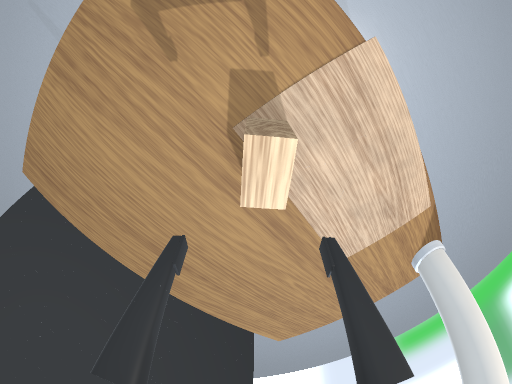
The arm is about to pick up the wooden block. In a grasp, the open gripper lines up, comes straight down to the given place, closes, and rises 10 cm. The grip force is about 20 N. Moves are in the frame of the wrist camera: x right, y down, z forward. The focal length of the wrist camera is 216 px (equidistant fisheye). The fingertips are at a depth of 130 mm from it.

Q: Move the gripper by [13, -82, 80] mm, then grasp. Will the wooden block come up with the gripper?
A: Yes.

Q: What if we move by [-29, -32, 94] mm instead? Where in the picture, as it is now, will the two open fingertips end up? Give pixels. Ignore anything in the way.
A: [188, 191] and [267, 192]

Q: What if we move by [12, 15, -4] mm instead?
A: [205, 266] and [338, 265]
